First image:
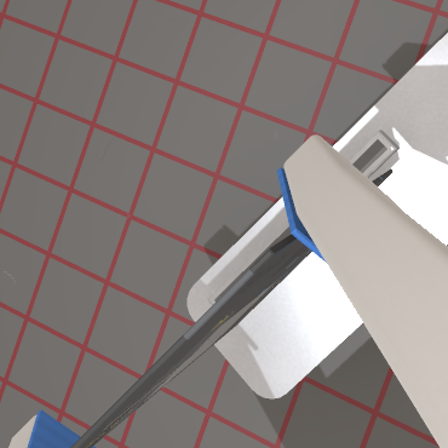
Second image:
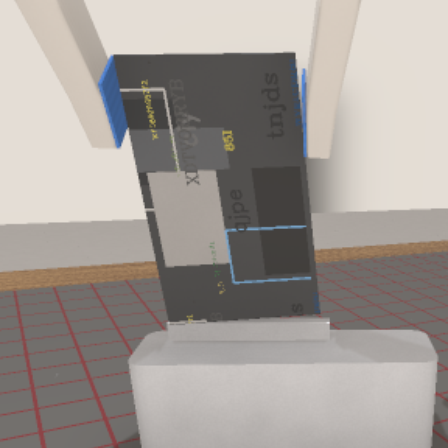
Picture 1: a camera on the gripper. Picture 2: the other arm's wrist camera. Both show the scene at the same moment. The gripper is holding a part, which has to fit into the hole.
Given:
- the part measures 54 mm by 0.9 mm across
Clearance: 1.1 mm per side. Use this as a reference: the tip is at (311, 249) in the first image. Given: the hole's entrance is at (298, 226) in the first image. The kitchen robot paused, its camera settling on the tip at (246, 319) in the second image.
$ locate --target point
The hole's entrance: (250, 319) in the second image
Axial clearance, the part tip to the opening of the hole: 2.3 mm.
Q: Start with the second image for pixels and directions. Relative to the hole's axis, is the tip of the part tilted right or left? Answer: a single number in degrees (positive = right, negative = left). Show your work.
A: Tip at (246, 319)
50 mm back along its center line: (224, 176)
If it were straight, that would be at (236, 176)
The difference has a component of 12.3 px left
At about 3.14 px/mm, that's 12.3 / 3.14 = 3.9 mm
Its back end leans asin(3.9 / 50) = 4° that way, so its tip points right
=> +4

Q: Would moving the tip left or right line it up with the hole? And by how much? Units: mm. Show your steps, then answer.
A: Tip at (246, 319), hole at (250, 319)
Gap along the axis ≈ 2.3 mm
Pushed straight in, it lands at (246, 325)
Its miss has a component of 4.5 px left
Scale that way ≈ 2.78 px/mm
Offset = 4.5 / 2.78 = 1.6 mm
=> right, 1.6 mm

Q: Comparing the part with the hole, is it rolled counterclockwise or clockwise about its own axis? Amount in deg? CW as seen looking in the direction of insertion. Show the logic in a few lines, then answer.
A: Across its tip, its midline runs from (173, 324) to (316, 314)
Matched to the hole, that would run from (173, 324) to (316, 314)
So it's rolled about 0°
=> 0°

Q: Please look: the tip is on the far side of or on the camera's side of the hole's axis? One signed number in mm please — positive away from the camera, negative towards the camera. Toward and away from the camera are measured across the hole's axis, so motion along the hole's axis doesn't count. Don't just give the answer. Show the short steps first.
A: The second image: tip at (246, 319), hole at (250, 319)
The first image: tip at (311, 249), hole at (298, 226)
Let g be the gap along the axis, d the offset away from the second image's camera, and s the offset to the right in the second image
s ≈ -1.6 mm
In the second image it looks 0.3 mm out along the axis: 0.95 g + 0.32 d = 0.3
In the first image it looks 6.0 mm across the axis (down is positive): -0.93 d - 0.37 s = 6.0
Solving: g = 2.3 mm, d = -5.8 mm
=> -5.8
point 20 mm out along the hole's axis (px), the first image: (276, 238)
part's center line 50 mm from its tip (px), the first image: (233, 310)
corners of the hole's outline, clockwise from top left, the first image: (213, 300), (378, 138), (387, 148), (222, 310)
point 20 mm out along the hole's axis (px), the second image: (247, 267)
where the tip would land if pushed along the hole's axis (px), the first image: (313, 248)

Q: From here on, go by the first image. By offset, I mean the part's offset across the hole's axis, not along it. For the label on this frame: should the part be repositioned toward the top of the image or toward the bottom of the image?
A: Top

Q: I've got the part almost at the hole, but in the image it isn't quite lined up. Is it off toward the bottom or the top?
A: bottom
